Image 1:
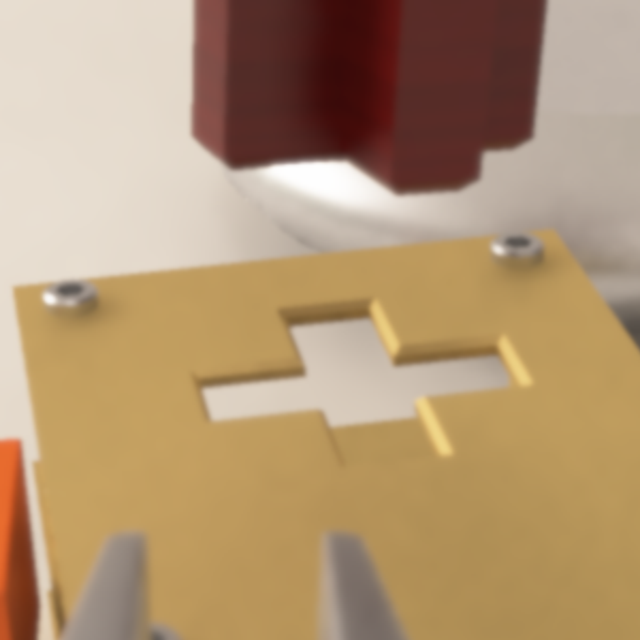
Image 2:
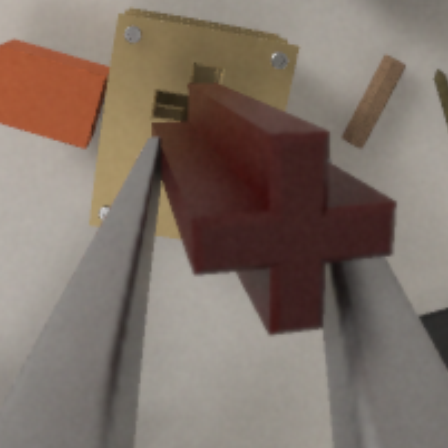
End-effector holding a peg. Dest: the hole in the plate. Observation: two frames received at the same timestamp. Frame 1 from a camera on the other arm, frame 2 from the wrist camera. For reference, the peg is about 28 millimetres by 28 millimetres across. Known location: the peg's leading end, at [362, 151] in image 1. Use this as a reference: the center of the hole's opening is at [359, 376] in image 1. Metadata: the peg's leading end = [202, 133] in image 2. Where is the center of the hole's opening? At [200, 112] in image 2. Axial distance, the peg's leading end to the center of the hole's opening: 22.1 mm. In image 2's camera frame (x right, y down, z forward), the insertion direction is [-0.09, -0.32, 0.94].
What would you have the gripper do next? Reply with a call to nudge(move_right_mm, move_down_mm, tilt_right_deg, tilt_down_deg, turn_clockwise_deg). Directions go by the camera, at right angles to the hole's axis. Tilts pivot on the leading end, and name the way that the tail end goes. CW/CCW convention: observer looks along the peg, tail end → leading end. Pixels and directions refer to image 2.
nudge(0.2, -1.1, -6, 6, 11)
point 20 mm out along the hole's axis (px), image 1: [360, 169]
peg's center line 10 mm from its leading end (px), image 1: [370, 30]
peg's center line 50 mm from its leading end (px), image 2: [239, 174]
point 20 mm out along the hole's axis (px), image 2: [203, 128]
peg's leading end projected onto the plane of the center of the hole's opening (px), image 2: [199, 115]
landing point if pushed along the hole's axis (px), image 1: [361, 382]

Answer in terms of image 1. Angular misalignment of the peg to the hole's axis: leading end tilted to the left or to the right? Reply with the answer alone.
left

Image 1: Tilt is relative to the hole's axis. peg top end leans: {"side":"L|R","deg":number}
{"side":"R","deg":3}
